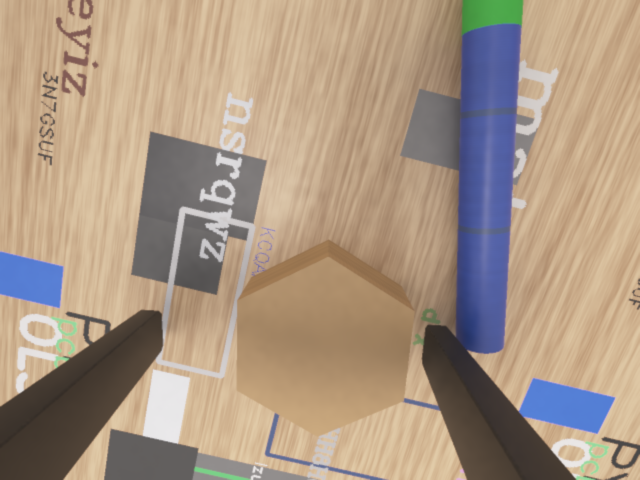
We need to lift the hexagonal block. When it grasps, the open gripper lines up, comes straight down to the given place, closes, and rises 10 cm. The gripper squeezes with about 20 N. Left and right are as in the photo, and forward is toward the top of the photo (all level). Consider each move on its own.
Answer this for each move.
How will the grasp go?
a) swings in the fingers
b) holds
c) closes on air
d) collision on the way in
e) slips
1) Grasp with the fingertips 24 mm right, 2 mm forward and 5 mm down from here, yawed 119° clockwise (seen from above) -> d
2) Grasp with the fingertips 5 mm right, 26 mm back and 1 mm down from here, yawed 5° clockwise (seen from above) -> e
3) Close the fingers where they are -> b
